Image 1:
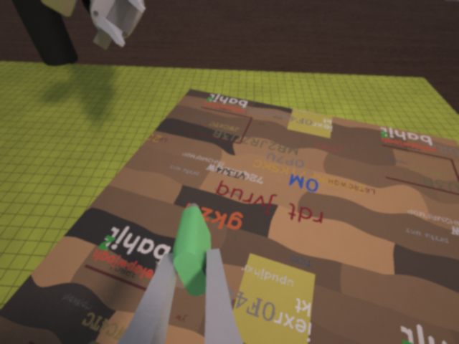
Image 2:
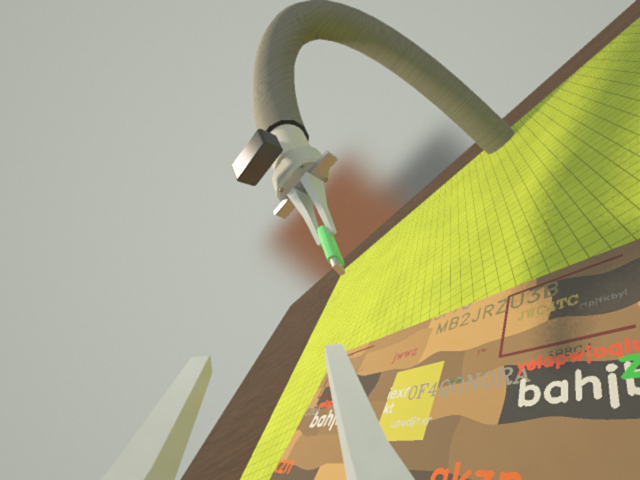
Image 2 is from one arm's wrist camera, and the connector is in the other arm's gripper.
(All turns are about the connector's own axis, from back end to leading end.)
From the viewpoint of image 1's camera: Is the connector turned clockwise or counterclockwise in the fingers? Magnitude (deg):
18° counterclockwise
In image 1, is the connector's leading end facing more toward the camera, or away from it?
Away
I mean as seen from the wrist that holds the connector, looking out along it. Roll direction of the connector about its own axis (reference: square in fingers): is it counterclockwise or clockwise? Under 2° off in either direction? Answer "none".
Counterclockwise
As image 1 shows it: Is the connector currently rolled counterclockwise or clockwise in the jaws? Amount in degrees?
18° counterclockwise
